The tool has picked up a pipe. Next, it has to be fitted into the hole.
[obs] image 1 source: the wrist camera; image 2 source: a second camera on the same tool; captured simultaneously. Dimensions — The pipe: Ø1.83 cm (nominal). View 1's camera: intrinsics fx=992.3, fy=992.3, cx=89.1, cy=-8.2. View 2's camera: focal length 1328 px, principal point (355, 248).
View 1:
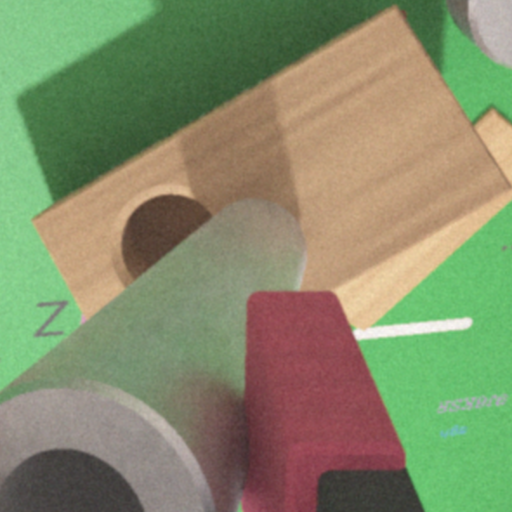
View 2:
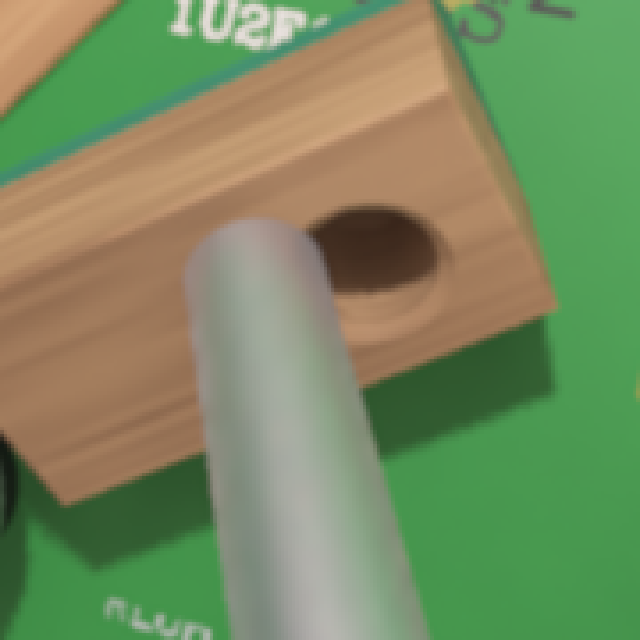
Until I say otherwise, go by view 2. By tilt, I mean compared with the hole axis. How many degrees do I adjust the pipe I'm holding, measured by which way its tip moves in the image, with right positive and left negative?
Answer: 8°
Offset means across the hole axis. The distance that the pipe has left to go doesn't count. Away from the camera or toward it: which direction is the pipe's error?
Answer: Toward the camera.
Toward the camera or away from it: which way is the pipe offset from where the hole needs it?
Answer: Toward
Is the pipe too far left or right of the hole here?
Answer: left
